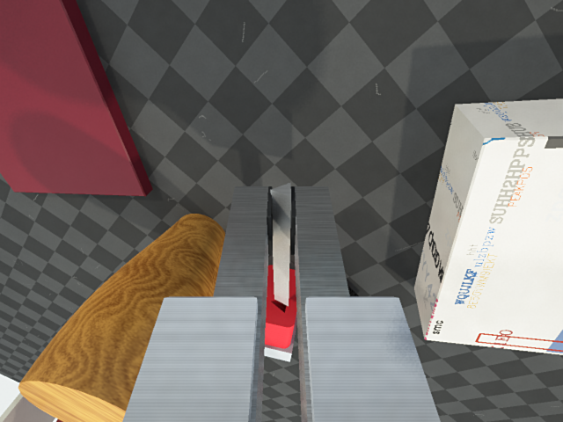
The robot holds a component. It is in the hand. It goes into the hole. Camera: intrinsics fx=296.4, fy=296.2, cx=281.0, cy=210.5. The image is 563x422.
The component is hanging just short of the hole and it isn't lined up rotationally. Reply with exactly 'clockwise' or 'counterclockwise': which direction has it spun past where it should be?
counterclockwise
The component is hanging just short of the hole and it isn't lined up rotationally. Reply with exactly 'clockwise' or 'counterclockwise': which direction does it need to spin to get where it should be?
clockwise
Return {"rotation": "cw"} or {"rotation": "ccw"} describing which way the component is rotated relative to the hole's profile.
{"rotation": "ccw"}
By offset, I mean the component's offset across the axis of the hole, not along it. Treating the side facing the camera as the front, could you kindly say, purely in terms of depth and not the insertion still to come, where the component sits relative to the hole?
In front of it
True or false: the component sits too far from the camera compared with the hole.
False
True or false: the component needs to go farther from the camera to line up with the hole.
True
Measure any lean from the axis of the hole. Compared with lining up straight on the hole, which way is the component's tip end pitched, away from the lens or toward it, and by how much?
Away from the lens, 4.7°
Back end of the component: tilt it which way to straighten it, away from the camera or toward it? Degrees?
Away from the camera, 4.7°
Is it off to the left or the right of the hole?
right
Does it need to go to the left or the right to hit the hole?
left
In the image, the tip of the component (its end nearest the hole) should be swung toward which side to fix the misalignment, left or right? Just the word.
left
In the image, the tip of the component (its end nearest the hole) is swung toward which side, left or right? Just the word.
right
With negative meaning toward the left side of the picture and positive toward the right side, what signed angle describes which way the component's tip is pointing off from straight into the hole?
+4.6°
